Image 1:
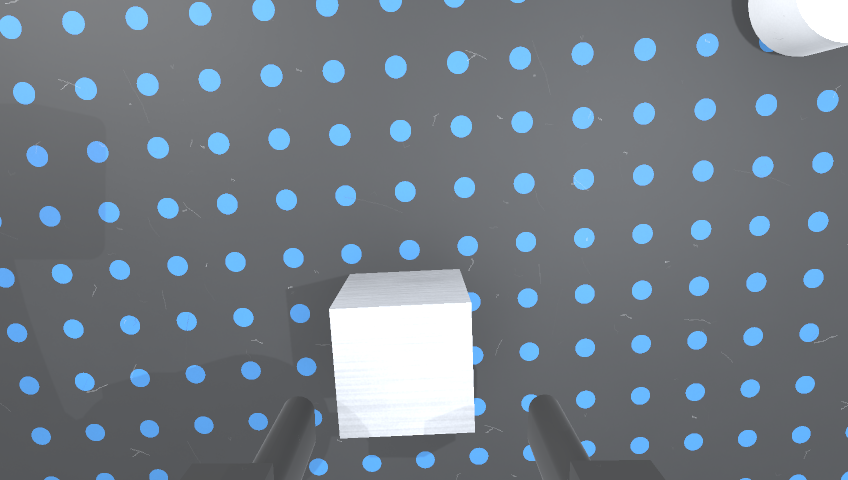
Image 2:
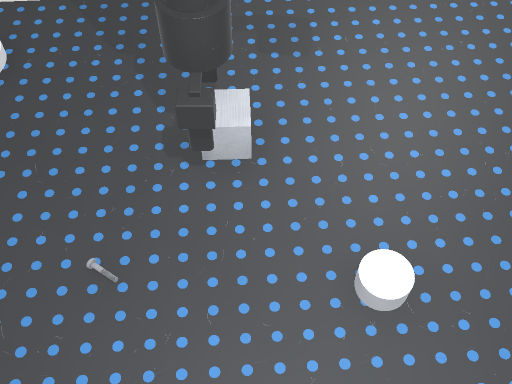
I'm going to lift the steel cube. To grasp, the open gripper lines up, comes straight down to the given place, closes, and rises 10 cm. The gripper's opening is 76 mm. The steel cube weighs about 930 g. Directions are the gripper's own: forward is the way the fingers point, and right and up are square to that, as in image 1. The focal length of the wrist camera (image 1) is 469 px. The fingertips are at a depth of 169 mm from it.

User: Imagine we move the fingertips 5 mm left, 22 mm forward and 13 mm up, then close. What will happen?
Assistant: It's held firmly, and lifts cleanly.
